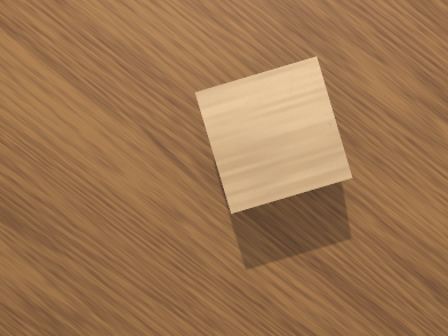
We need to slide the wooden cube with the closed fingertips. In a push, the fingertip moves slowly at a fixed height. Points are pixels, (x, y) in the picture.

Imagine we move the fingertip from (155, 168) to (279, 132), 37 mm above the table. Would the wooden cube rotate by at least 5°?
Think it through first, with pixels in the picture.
In the picture, it goes mostly right.
The center of mass is at (275, 132).
The push's line passes through the center of mass.
Pushing right, through the center of mass, slides it with almost no turn.
Answer: No
